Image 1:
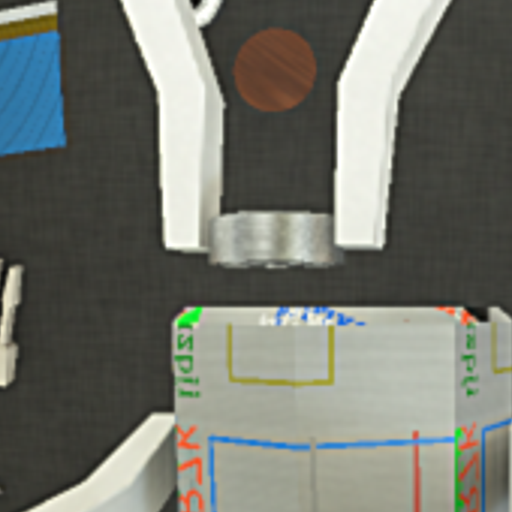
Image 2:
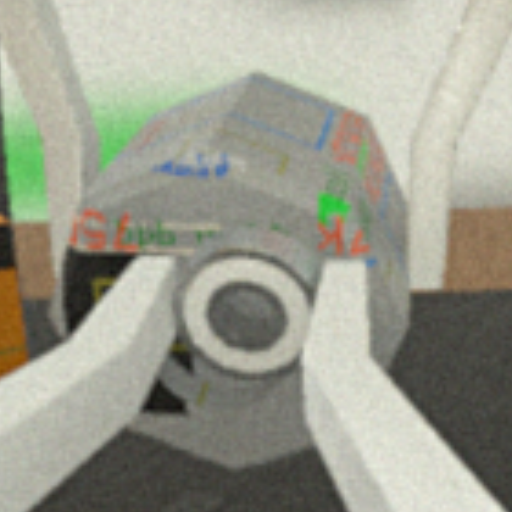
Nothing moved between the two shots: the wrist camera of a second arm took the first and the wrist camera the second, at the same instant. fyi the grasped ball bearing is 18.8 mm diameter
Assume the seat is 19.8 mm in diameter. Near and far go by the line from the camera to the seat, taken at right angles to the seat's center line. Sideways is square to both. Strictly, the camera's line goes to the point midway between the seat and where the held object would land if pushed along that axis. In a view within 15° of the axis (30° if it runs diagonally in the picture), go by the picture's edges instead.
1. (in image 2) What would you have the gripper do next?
Shift the grasped ball bearing 2.3 mm left and 14.2 mm away from the camera. Then slide it straight in.
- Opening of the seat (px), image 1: (345, 307)
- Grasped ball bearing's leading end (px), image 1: (276, 264)
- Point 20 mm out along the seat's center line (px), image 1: (346, 174)
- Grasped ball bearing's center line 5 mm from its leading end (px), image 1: (276, 228)
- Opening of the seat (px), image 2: (214, 351)
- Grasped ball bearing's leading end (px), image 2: (255, 293)
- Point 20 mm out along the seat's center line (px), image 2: (182, 433)
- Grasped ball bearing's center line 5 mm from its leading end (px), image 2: (248, 312)
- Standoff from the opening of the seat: 5.9 mm
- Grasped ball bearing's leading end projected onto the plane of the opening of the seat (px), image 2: (262, 273)
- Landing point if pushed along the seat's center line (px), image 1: (276, 307)

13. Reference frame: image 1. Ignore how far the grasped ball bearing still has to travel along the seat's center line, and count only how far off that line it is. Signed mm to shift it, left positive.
-10.0 mm

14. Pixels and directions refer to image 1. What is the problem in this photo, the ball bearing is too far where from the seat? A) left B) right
A
